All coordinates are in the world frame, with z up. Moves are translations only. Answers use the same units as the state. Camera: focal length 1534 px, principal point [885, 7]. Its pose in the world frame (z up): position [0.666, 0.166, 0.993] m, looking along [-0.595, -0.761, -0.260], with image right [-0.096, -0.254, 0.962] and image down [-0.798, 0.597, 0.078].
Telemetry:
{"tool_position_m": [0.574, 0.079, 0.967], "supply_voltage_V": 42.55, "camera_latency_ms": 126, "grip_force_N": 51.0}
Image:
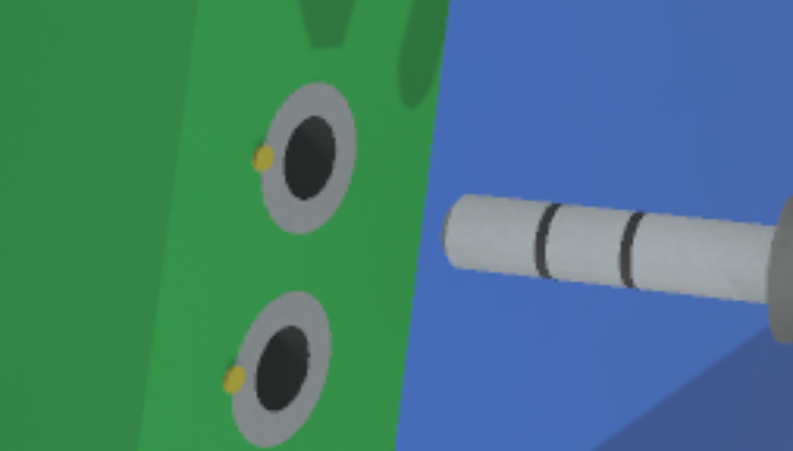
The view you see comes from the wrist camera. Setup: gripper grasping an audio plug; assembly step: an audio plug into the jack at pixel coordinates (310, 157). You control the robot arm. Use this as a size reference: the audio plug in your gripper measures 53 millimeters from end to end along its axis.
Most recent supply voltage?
42.55 V
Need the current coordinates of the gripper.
[0.574, 0.079, 0.967]
